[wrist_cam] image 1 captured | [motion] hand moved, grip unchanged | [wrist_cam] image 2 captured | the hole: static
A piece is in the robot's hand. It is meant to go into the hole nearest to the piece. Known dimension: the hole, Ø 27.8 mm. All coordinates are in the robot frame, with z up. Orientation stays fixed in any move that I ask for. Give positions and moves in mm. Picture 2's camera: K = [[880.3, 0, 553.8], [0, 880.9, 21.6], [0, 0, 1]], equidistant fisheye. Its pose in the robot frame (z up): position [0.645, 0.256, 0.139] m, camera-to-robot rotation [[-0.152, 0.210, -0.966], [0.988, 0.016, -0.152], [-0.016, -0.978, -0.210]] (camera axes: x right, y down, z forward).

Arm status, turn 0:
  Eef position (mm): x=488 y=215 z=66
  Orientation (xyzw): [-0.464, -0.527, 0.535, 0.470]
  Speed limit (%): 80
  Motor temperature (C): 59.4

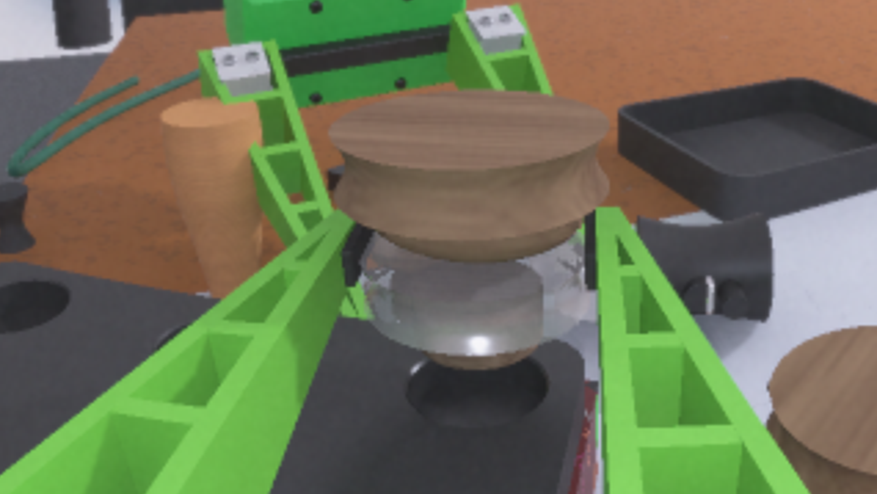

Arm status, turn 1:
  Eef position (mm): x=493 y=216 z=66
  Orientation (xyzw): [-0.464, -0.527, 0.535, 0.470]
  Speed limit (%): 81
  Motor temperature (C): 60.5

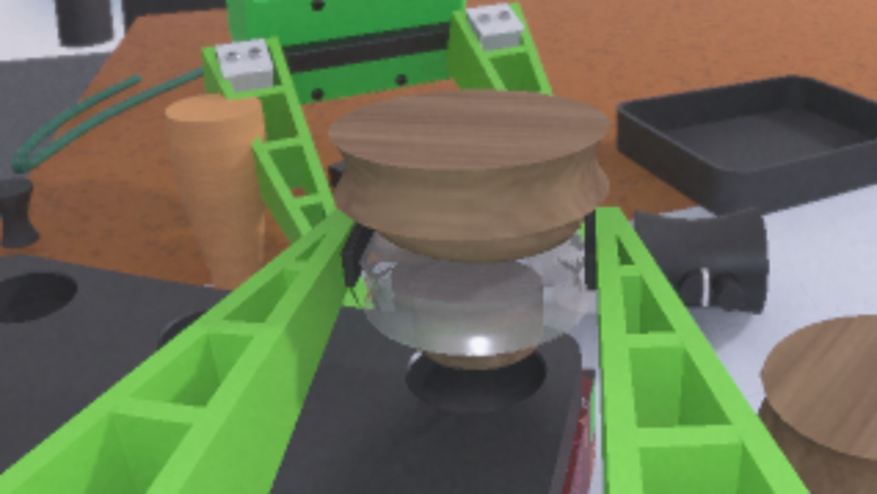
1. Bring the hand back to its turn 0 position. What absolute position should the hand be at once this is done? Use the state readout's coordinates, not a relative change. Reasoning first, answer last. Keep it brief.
Now at x=493 y=216 z=66
Move by x=-5 y=-1 z=0
x: 493 - 5 = 488
y: 216 - 1 = 215
z: 66 + 0 = 66
Answer: x=488 y=215 z=66
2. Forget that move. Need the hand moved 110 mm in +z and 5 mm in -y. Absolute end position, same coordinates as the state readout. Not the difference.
x=493 y=211 z=176
